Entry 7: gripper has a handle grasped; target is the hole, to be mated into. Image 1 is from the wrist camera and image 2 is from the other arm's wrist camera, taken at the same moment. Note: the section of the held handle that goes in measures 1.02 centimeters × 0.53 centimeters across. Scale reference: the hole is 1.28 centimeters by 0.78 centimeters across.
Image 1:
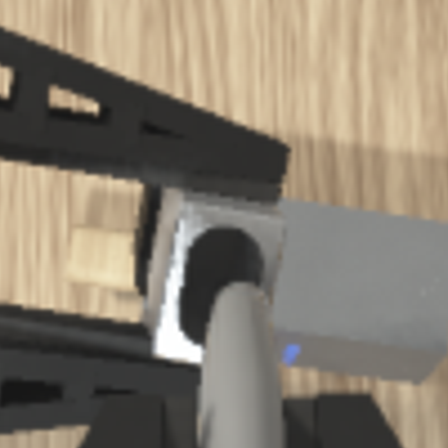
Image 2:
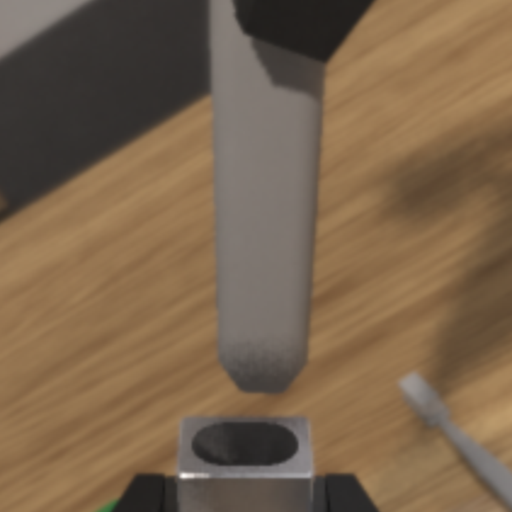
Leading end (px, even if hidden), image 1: (235, 326)
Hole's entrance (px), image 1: (219, 288)
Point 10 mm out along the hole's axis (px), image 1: (225, 308)
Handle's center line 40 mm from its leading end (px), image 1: (239, 435)
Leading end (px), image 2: (262, 384)
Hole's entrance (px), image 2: (245, 443)
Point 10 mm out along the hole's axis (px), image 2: (245, 376)
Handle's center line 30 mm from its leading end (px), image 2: (267, 140)
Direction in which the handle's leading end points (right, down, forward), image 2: [0.00, 0.73, 0.68]
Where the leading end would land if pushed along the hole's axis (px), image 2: (261, 435)
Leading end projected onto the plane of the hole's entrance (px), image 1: (230, 310)

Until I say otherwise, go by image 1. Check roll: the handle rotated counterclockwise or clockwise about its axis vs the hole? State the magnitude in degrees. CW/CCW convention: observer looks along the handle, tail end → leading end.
Clockwise, 2°

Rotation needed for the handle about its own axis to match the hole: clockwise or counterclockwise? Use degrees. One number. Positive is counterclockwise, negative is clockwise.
2

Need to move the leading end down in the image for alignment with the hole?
No

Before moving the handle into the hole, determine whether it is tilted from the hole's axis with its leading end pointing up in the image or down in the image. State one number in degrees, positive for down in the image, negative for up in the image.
1
